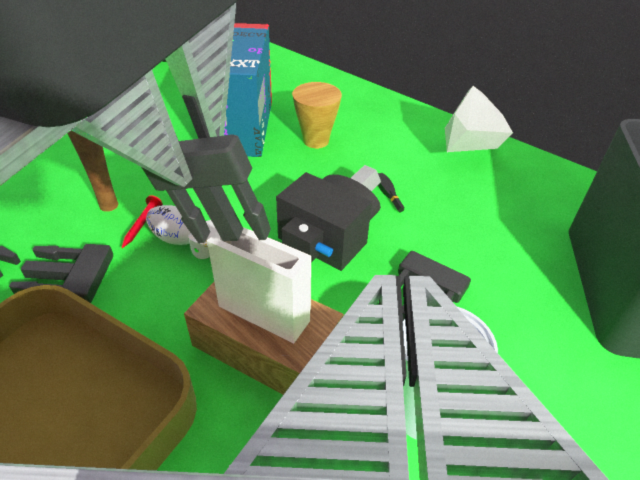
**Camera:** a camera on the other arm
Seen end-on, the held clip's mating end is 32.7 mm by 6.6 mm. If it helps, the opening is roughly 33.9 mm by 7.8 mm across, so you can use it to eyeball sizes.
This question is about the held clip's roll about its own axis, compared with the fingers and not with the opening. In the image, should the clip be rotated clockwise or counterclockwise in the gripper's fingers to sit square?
clockwise
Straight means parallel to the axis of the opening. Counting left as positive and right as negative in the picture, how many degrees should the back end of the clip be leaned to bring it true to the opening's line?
-16.9°
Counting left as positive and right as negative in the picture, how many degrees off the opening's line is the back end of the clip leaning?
16.9°
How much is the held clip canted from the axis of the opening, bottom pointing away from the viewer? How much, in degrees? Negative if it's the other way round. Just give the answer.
-4.2
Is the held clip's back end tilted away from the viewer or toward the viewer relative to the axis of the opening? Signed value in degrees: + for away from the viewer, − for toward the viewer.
4.2
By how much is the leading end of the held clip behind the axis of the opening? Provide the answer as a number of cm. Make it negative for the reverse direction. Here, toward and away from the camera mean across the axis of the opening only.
-0.1
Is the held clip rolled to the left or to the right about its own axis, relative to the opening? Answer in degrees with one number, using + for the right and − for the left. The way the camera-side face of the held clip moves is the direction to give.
16.2
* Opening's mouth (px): (258, 248)
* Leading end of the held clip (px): (233, 235)
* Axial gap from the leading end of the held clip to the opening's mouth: 0.9 cm
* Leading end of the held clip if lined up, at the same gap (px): (257, 231)
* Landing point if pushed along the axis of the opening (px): (236, 252)
